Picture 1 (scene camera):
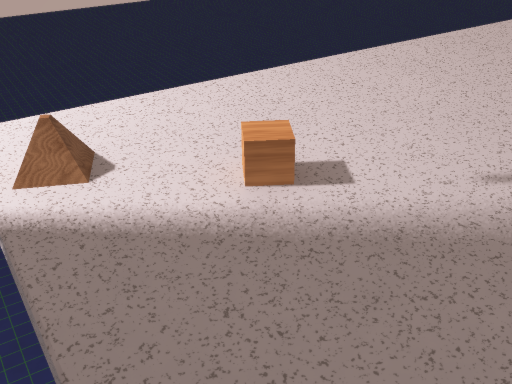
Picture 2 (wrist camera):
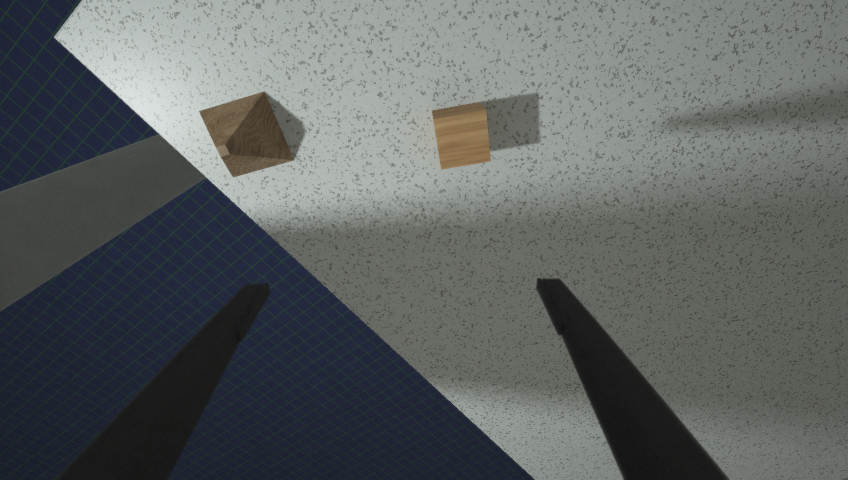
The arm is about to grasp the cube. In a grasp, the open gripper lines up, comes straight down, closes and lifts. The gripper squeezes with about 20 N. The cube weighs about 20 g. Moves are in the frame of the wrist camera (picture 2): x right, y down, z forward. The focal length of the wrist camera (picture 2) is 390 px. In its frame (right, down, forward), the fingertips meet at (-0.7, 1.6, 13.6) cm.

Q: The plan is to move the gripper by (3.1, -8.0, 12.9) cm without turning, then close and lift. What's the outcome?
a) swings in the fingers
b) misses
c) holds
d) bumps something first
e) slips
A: c

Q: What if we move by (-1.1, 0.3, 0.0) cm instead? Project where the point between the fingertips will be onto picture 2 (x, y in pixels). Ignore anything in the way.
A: (372, 293)

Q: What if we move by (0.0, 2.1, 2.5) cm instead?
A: (406, 328)

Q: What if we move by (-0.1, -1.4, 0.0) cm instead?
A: (401, 246)

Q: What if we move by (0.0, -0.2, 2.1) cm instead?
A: (405, 275)
